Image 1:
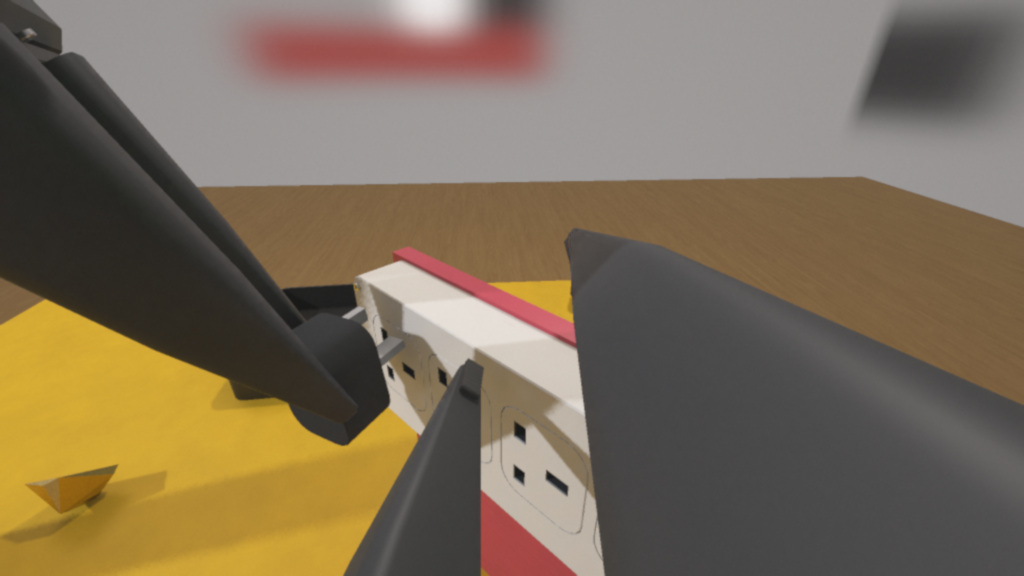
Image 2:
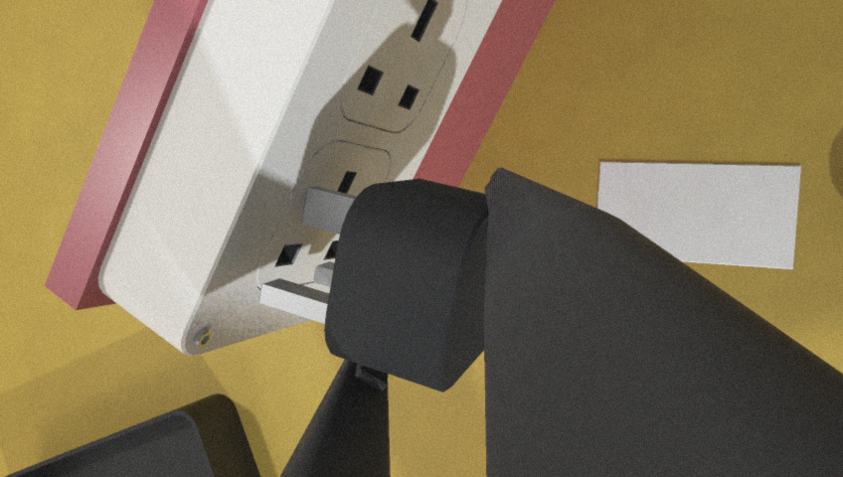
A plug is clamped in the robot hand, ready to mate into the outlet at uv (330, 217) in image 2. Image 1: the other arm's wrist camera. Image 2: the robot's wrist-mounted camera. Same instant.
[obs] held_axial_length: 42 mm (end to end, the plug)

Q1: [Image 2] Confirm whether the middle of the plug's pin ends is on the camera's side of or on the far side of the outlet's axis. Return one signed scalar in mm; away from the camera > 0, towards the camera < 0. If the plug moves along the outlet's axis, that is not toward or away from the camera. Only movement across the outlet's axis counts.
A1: -13.1

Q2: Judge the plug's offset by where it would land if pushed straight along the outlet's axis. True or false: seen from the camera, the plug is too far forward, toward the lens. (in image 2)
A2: True
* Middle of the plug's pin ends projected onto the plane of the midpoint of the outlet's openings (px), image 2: (291, 231)
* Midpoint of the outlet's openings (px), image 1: (399, 363)

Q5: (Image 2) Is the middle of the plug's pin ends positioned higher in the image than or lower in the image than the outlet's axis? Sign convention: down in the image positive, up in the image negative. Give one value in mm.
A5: 7.3
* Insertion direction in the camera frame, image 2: [-0.82, -0.49, 0.29]
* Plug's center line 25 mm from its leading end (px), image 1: (342, 370)
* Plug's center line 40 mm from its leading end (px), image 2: (477, 287)
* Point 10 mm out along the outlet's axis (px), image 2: (363, 238)

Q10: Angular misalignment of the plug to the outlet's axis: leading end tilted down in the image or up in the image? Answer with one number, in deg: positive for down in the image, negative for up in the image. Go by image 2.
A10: 15

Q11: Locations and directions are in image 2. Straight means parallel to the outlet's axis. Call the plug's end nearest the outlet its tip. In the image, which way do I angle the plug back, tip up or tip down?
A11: Tip up

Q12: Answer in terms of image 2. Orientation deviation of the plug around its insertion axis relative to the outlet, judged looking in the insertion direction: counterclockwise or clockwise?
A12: counterclockwise

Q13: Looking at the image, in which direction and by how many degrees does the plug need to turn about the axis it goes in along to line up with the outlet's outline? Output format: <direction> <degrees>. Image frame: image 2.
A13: clockwise 5
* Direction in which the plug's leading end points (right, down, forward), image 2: [-0.92, -0.24, 0.30]
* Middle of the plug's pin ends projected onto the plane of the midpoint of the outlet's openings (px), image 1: (391, 334)
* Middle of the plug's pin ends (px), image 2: (302, 238)
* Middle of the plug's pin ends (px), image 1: (385, 337)
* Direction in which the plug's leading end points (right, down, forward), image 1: [0.47, -0.44, 0.76]
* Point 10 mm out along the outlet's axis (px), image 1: (380, 373)

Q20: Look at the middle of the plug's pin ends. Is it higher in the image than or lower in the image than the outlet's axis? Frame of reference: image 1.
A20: Higher

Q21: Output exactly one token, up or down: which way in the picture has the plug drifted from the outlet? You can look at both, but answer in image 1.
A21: up

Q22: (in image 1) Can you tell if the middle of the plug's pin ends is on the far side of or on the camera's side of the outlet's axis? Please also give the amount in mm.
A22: Camera's side, 6.6 mm

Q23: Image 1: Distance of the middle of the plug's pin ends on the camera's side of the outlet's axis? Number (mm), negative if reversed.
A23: 6.6
